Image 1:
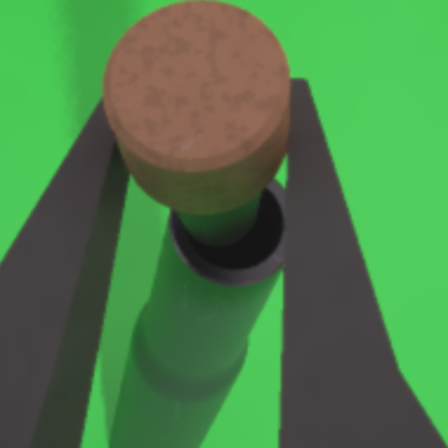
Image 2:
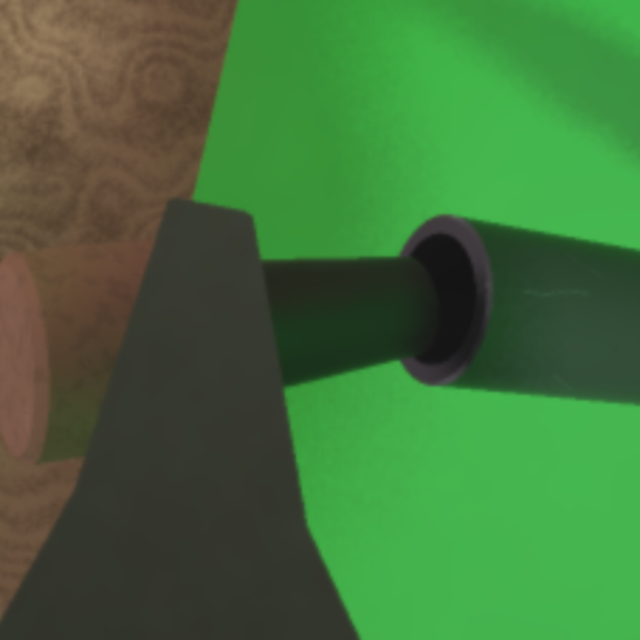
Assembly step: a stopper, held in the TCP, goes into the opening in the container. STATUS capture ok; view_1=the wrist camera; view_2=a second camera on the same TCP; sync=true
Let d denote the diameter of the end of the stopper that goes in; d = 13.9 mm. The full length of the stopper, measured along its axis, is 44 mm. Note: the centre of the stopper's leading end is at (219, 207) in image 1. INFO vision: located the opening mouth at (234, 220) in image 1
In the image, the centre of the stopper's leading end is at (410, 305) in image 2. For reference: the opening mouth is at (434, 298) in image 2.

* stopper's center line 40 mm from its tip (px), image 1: (199, 93)
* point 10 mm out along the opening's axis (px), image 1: (245, 190)
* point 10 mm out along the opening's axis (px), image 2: (357, 287)
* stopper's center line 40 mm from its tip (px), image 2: (53, 352)
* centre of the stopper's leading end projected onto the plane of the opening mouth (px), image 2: (420, 306)
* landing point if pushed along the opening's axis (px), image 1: (218, 211)

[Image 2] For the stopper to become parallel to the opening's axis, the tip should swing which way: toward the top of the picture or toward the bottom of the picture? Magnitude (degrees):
down, 12.6 degrees

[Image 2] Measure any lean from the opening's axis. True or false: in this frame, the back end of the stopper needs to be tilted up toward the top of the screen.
True

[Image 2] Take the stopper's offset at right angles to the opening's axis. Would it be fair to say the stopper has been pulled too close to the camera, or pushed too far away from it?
pushed

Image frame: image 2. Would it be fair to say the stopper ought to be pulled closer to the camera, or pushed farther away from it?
pulled
